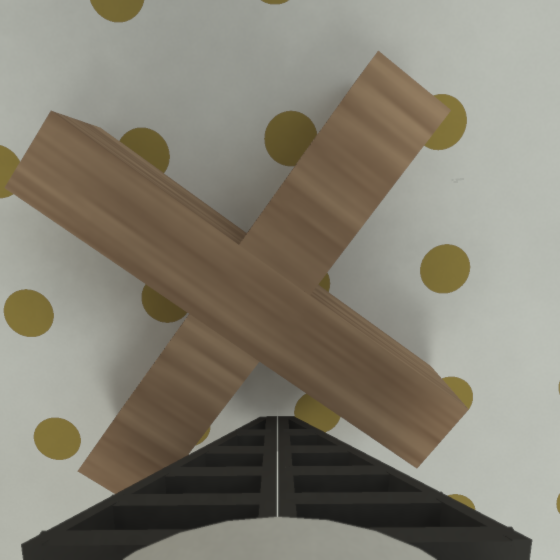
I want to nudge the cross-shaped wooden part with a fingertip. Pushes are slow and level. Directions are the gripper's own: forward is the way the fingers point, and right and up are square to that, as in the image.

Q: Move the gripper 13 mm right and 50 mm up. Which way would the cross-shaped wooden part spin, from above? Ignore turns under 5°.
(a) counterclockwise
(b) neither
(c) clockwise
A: a

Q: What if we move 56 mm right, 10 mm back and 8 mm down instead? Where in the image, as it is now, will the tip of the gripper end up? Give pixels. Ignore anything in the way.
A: (523, 503)
